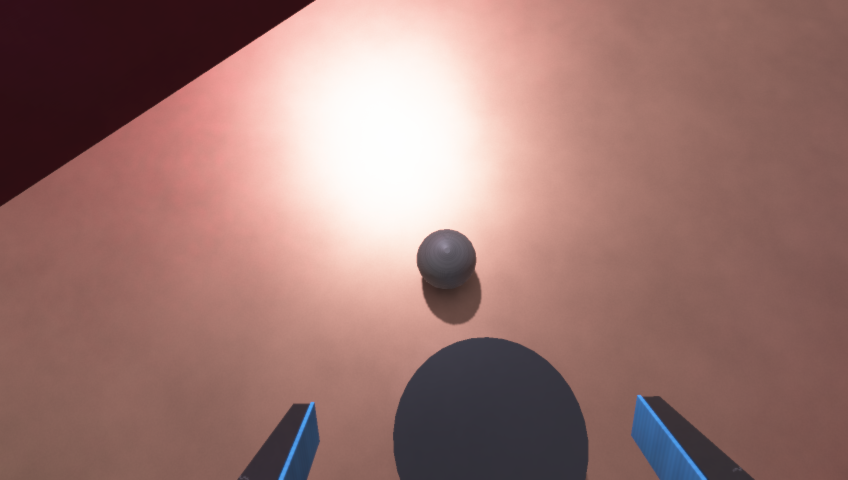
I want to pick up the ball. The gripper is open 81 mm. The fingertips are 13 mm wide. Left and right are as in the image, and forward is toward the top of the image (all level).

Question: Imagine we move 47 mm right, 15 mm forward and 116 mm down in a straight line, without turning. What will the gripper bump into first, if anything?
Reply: The can
